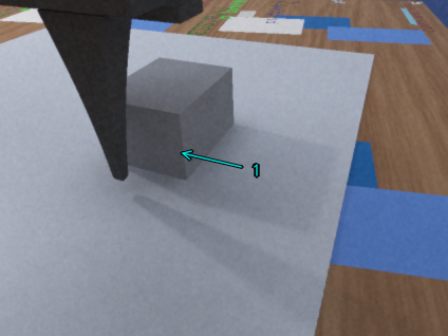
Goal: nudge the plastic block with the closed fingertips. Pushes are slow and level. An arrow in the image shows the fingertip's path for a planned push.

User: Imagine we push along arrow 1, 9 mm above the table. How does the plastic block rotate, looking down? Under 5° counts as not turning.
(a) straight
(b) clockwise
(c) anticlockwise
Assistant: b
